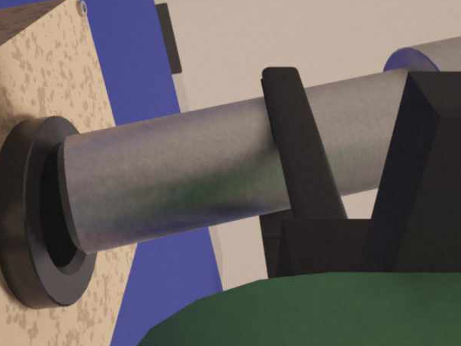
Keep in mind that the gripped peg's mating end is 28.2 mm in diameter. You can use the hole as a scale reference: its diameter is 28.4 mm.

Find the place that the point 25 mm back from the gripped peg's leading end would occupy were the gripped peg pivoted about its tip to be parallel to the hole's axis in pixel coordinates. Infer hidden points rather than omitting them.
(171, 183)
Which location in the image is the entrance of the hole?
(68, 206)
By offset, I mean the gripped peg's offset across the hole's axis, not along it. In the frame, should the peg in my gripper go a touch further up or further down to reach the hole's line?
down
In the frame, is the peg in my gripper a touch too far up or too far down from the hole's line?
up
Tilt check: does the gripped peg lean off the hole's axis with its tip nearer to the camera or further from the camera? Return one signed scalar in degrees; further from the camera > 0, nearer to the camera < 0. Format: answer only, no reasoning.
-13
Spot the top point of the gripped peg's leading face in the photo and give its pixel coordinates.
(61, 146)
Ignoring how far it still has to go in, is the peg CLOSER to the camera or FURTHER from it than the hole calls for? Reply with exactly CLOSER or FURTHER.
CLOSER
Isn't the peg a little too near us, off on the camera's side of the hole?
Yes
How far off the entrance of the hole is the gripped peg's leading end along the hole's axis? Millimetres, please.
3 mm
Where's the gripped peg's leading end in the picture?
(70, 195)
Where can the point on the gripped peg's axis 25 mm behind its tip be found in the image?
(172, 173)
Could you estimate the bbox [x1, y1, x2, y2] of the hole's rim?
[43, 150, 88, 266]
